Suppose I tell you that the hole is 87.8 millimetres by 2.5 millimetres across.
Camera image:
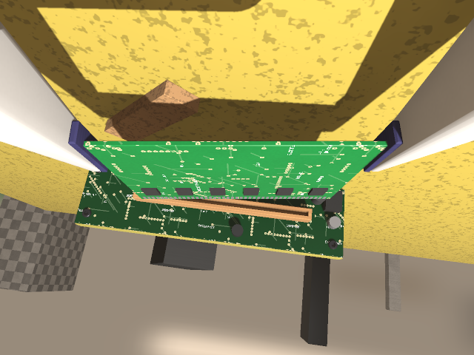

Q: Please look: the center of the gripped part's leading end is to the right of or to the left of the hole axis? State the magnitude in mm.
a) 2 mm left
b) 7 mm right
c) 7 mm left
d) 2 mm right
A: b
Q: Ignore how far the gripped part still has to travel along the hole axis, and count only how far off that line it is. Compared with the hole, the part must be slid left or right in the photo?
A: Left
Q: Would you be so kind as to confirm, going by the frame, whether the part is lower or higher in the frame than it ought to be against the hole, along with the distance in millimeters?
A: Lower, 1 mm
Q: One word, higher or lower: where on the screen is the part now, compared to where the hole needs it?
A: lower
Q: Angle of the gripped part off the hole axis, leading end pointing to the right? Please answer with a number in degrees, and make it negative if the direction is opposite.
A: 0
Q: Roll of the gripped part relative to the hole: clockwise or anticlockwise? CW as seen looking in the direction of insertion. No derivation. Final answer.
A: Anticlockwise
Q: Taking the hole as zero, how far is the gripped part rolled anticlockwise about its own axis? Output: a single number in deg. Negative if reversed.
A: 7
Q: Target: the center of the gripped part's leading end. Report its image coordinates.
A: [235, 197]
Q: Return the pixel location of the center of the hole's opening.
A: [221, 202]
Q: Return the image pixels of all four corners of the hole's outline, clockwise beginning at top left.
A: [139, 190], [306, 211], [305, 215], [138, 194]
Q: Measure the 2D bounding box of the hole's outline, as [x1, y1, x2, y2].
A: [138, 190, 306, 215]
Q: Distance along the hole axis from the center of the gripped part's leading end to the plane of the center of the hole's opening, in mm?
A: Can't tell exactly from nearly end-on: about 3 to 21 mm. A side view would help.
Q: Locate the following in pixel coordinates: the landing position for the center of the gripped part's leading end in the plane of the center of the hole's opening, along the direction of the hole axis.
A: [235, 204]
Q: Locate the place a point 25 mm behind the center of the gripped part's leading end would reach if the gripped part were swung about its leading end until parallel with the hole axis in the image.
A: [235, 181]
